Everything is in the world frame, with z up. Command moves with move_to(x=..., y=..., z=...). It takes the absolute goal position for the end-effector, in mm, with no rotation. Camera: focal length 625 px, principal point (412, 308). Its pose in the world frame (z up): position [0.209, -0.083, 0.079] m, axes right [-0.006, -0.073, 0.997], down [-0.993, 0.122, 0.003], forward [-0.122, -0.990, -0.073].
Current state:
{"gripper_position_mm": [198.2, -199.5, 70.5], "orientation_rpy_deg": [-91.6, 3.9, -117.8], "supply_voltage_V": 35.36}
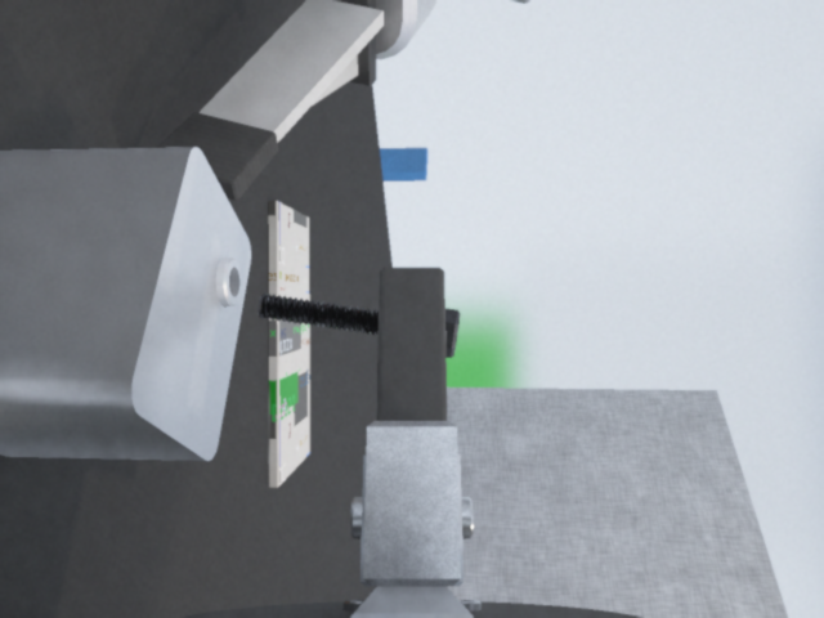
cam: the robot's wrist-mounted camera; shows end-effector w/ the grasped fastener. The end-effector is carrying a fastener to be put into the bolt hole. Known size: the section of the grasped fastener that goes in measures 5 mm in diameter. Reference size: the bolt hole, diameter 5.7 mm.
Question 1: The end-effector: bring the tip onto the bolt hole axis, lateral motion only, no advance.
move_to(x=202.8, y=-196.9, z=70.5)
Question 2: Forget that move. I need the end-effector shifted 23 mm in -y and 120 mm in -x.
move_to(x=78.2, y=-222.5, z=70.5)
